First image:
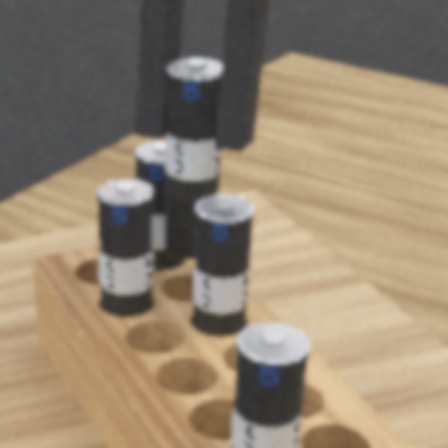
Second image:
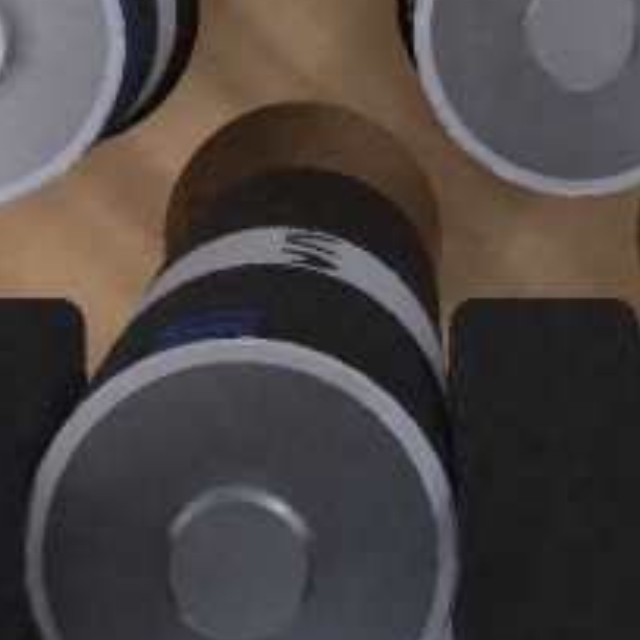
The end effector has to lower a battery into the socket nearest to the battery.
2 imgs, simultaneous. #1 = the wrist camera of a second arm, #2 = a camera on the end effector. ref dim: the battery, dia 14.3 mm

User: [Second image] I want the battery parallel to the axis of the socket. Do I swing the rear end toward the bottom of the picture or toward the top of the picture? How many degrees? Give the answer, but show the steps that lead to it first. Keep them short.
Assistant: Tip at [300, 302]
50 mm back along its center line: [240, 558]
If it were straight, that would be at [245, 550]
The difference has a component of 7.3 px toward the bottom of the picture
At about 30.43 px/mm, that's 7.3 / 30.43 = 0.2 mm
Its rear end leans asin(0.2 / 50) = 0° that way
Final answer: 0°
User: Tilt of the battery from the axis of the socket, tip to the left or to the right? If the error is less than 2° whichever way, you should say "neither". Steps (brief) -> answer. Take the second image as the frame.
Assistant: Tip at [300, 302]
50 mm back along its center line: [240, 558]
If it were straight, that would be at [245, 550]
The difference has a component of 5.6 px to the left
At about 30.89 px/mm, that's 5.6 / 30.89 = 0.2 mm
Its rear end leans asin(0.2 / 50) = 0° that way
Final answer: neither
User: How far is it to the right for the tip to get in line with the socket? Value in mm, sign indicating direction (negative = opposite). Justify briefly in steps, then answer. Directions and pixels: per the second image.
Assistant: Tip at [300, 302], socket at [302, 239]
Gap along the axis ≈ 11.9 mm
Pushed straight in, it lands at [308, 269]
Its miss has a component of 5.3 px to the right
Scale that way ≈ 17.71 px/mm
Offset = 5.3 / 17.71 = 0.3 mm
Final answer: -0.3
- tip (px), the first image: [190, 247]
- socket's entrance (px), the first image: [188, 288]
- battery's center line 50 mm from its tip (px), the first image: [196, 67]
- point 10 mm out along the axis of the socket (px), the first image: [189, 256]
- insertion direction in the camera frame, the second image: [0.00, -0.07, 1.00]
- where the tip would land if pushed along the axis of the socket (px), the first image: [189, 285]
